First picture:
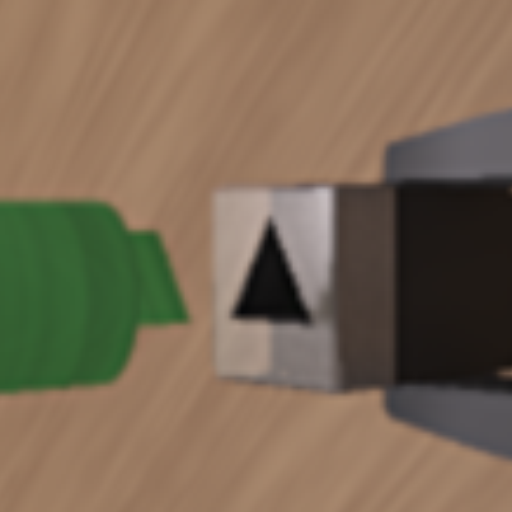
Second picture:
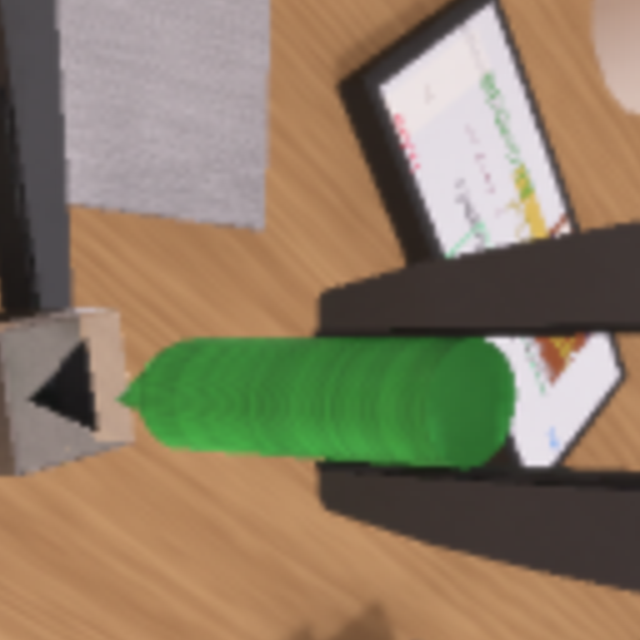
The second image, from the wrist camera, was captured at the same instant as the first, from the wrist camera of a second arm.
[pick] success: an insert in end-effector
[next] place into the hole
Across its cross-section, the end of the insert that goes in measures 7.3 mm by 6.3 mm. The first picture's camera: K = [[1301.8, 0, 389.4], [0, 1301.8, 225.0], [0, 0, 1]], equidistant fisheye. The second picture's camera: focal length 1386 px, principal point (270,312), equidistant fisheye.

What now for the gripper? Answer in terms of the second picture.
It's lined up and straight, so slide it straight in.
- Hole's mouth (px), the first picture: (269,286)
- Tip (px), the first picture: (160,290)
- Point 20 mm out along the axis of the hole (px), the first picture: (46,295)
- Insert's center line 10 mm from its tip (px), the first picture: (40,295)
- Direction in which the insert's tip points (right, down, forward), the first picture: [0.67, 0.00, 0.74]
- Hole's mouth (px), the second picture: (71,389)
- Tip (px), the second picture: (147,392)
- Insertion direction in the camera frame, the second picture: [-0.76, 0.02, 0.65]
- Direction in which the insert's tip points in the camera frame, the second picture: [-0.76, 0.01, 0.65]
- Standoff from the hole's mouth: 10 mm
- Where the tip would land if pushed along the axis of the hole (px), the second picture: (71,389)
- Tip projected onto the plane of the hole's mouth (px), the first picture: (269,286)
